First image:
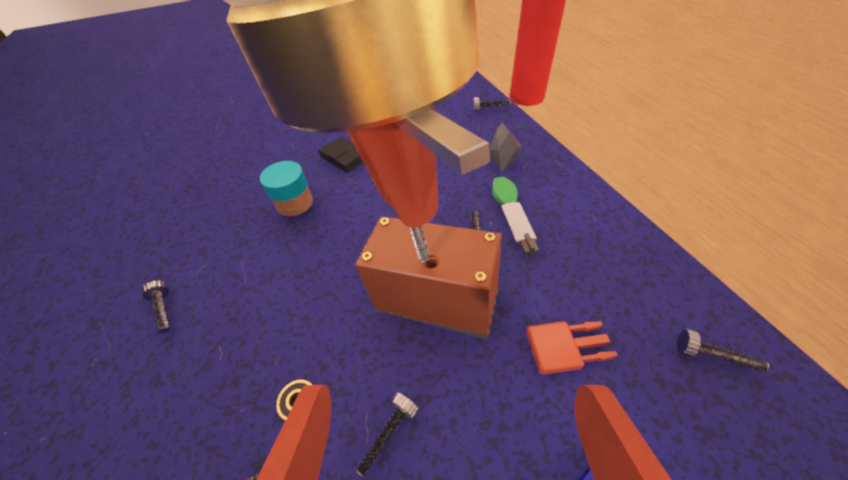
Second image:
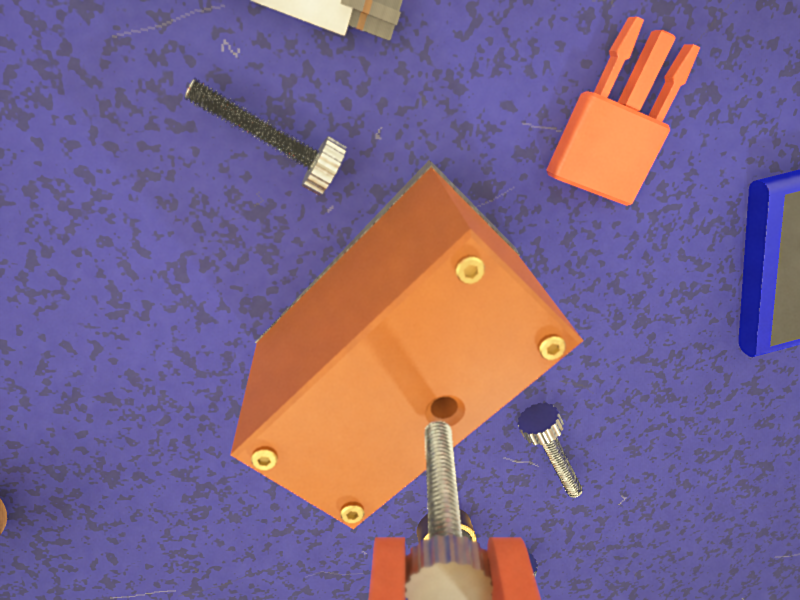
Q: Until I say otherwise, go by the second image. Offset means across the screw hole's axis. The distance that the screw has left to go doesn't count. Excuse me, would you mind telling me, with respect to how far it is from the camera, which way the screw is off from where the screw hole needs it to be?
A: Too far from the camera
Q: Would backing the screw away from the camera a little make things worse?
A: Yes
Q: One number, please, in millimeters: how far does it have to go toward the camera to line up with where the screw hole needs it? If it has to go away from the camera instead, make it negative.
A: +2.0 mm
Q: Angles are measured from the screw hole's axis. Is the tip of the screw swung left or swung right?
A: It's swung right.
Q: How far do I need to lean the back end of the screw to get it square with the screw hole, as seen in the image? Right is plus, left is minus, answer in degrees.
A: 7°
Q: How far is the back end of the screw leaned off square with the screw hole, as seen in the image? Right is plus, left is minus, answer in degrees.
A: -7°
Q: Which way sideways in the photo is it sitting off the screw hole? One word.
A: left
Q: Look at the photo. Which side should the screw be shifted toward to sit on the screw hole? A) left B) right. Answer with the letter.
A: B
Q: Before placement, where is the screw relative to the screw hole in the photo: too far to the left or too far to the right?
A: It's too far to the left.
